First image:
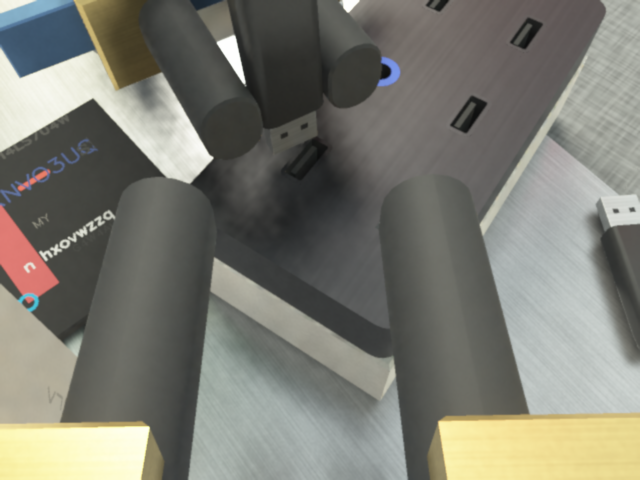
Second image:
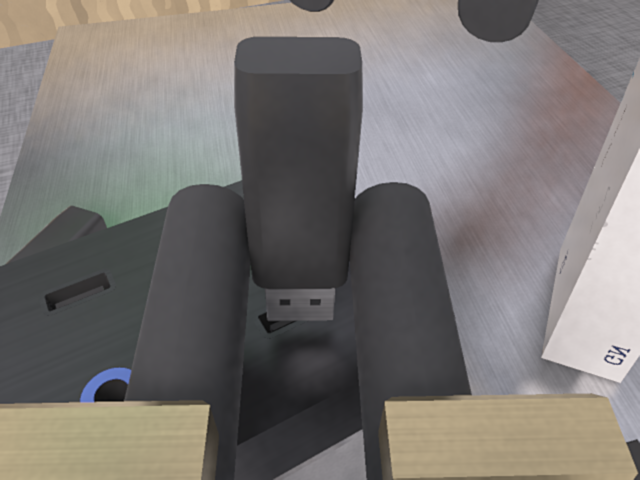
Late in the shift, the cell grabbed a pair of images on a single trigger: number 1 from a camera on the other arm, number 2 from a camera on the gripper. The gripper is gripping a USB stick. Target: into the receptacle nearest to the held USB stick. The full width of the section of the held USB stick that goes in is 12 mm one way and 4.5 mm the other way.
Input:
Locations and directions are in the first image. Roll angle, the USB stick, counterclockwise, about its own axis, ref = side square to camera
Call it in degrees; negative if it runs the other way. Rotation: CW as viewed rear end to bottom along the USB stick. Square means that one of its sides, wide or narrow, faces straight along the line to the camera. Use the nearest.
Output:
+21
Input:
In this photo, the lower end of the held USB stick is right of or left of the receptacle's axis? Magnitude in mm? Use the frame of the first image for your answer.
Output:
left, 3.4 mm
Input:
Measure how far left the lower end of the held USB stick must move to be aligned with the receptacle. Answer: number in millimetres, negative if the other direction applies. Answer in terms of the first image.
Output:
-3.4
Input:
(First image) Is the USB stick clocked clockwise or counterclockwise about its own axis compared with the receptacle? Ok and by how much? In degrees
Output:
clockwise, 28°
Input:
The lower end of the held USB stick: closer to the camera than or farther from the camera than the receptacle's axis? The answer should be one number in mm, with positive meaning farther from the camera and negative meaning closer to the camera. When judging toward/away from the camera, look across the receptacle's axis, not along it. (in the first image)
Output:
+2.5
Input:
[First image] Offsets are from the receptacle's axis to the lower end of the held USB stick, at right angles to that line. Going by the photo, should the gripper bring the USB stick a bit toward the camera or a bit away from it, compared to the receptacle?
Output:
A bit toward the camera, 2.5 mm.
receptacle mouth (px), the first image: (306, 159)
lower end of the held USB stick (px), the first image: (292, 139)
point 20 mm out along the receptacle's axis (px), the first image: (305, 105)
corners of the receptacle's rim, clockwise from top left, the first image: (312, 138), (329, 147), (300, 181), (284, 172)
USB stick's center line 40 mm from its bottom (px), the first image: (273, 6)
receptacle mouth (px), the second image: (291, 312)
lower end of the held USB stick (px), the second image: (300, 311)
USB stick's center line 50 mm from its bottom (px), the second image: (298, 63)
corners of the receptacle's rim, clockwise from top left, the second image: (256, 316), (312, 291), (325, 308), (268, 334)
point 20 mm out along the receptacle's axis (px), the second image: (284, 240)
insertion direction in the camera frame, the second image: [0.02, 0.70, 0.71]
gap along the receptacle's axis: 5.1 mm
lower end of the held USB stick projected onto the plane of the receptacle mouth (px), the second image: (301, 327)
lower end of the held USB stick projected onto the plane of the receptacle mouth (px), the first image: (292, 151)
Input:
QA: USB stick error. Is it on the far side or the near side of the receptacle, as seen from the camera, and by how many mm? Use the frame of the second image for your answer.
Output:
Near side, 3.8 mm
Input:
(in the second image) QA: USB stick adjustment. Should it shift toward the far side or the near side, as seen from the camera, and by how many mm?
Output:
Far side, 3.8 mm
